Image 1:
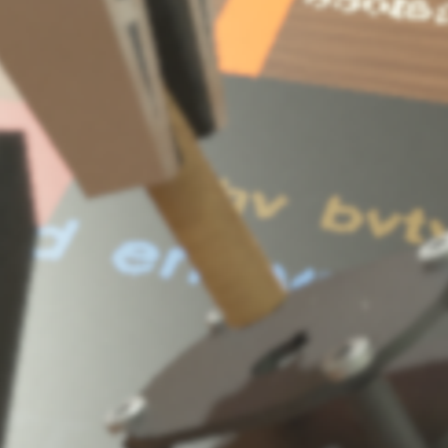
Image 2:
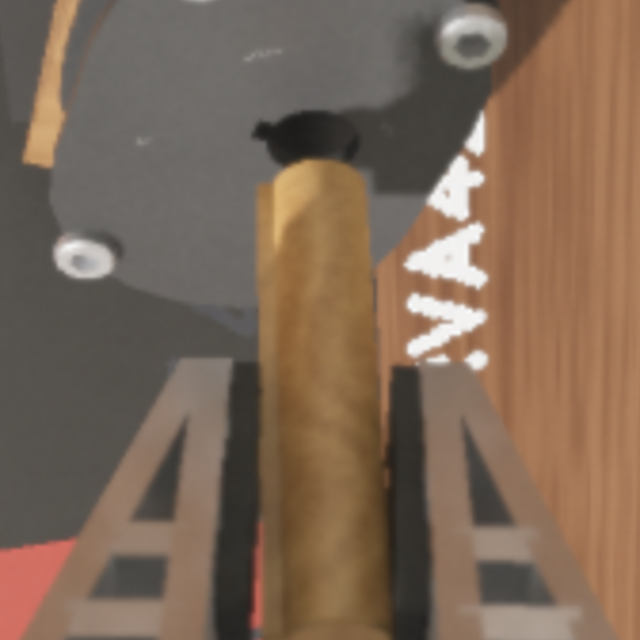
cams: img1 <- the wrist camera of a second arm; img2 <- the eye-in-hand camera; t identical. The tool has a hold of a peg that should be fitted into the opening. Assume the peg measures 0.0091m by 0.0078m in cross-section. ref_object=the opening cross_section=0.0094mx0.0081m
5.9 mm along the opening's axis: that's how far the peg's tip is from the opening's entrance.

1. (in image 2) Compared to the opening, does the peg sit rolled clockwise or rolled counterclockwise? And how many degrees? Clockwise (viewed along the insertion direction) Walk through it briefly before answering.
Across its tip, its midline runs from x=264, y=188 to x=373, y=186
Matched to the opening, that would run from x=267, y=176 to x=369, y=198
So it's rolled about 20° counterclockwise
Answer: Counterclockwise, 20°
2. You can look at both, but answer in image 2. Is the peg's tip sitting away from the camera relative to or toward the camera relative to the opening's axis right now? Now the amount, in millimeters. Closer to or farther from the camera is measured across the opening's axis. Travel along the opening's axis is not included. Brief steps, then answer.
Image 2: tip at x=319, y=187, opening at x=313, y=142
Image 1: tip at x=259, y=311, opening at x=279, y=355
Let g be the gap along the axis, d the offset away from image 2's camera, and s the offset to the right in image 2
s ≈ 0.4 mm
In image 2 it looks 3.8 mm out along the axis: 0.74 g + 0.67 d = 3.8
In image 1 it looks 0.7 mm across the axis (right is positive): -0.91 d - 0.42 s = 0.7
Solving: g = 6.0 mm, d = -1.0 mm
Answer: Toward, 1.0 mm
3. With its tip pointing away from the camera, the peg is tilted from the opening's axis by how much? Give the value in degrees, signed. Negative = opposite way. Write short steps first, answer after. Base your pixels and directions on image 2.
Tip at x=319, y=187
30 mm back along its center line: x=332, y=507
If it were straight, that would be at x=332, y=507
The difference has a component of 0.0 px toward the camera
At about 6.43 px/mm, that's 0.0 / 6.43 = 0.0 mm
Its tail end leans asin(0.0 / 30) = 0° that way
Answer: 0
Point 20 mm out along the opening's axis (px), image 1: x=190, y=210
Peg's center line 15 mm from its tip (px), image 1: x=192, y=201
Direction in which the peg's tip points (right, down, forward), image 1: [0.51, 0.85, 0.17]
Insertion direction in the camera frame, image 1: [0.51, 0.85, 0.17]
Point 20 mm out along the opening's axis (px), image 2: x=320, y=333
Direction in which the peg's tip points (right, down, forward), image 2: [-0.03, -0.83, 0.55]
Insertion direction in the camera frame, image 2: [-0.03, -0.83, 0.55]
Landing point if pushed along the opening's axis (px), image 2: x=316, y=135
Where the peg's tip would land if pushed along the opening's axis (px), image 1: x=285, y=353
